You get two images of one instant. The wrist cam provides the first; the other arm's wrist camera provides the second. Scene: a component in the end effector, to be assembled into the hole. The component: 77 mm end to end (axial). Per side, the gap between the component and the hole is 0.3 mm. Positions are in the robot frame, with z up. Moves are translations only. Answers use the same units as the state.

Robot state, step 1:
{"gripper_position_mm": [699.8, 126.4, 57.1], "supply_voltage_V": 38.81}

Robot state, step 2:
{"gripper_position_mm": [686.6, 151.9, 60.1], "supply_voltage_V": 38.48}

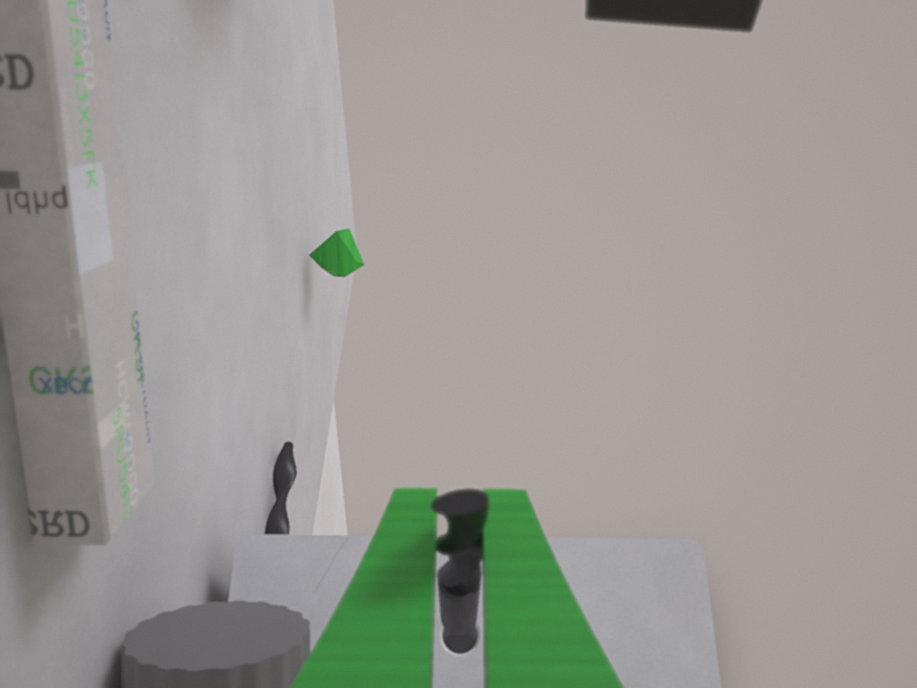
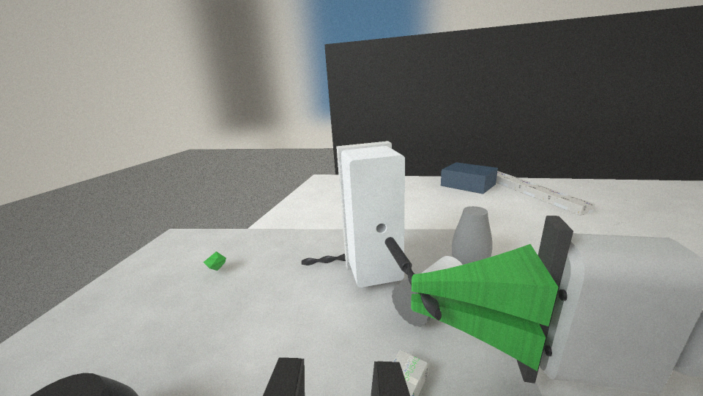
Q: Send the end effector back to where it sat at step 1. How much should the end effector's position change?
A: [13.2, -25.5, -3.0]
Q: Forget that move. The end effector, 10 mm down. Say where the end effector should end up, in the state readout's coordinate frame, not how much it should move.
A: [686.6, 151.9, 50.1]
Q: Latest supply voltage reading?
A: 38.48 V
